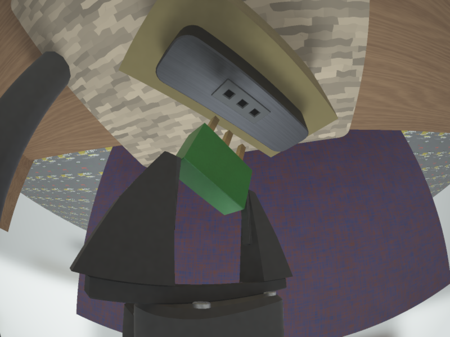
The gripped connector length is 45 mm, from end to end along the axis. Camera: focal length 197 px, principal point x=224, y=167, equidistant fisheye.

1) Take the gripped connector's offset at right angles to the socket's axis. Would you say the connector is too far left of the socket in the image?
Yes

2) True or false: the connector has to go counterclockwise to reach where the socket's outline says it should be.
True.

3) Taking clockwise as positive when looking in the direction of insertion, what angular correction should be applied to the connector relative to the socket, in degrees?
-4°

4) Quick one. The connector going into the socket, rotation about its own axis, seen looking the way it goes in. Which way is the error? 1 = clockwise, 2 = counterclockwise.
1

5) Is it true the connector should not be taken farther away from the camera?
Yes

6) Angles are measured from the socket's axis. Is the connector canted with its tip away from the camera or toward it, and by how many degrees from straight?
Tip away from the camera, 13°

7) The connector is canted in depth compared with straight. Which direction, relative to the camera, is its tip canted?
Away from the camera

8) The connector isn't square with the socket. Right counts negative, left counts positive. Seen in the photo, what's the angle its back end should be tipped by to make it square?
-12°

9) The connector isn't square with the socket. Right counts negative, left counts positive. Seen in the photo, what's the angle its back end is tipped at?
12°
